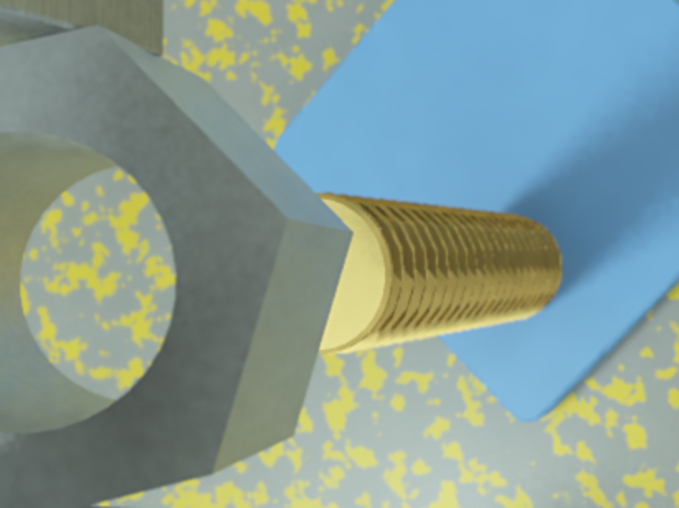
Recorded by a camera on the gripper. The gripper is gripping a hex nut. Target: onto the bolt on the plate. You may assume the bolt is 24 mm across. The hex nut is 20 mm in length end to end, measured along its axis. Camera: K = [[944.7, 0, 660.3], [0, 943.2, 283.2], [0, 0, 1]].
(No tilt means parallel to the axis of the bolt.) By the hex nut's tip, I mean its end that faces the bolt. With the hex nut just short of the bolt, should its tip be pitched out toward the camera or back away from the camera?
Out toward the camera
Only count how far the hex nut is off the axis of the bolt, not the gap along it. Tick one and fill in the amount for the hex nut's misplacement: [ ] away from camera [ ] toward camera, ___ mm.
Toward camera, 3.6 mm
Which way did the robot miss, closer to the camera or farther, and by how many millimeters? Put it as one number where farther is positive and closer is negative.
-3.6 mm
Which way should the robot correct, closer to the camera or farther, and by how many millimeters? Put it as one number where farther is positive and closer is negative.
+3.6 mm
